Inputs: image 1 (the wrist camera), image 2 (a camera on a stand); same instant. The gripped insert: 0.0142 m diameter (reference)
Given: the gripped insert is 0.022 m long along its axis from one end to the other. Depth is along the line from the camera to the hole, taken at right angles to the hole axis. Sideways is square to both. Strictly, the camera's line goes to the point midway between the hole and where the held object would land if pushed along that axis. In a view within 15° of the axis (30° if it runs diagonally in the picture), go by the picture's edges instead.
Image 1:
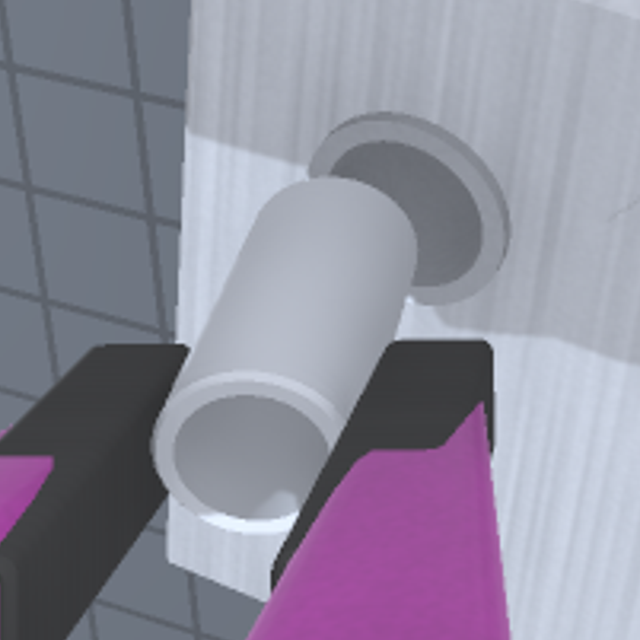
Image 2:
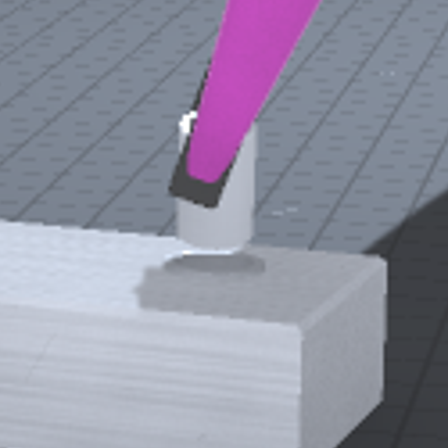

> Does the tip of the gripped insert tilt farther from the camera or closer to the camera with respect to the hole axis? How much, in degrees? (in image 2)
16 degrees farther
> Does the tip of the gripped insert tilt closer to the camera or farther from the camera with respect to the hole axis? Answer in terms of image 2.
Farther
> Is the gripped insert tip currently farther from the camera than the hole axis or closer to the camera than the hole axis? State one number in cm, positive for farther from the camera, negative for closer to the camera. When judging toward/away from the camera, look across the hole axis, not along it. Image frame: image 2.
0.40
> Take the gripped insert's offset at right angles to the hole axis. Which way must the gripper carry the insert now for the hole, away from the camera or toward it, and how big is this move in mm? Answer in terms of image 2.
Toward the camera, 4.0 mm.
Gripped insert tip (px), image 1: [334, 248]
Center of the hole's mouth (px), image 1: [403, 215]
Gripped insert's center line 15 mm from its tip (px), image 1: [283, 379]
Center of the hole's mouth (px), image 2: [214, 261]
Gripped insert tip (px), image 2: [214, 231]
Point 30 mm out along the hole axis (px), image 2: [218, 103]
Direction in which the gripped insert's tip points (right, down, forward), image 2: [0.00, 0.89, 0.45]
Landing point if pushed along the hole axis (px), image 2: [213, 256]
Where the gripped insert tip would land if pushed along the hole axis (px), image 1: [362, 212]
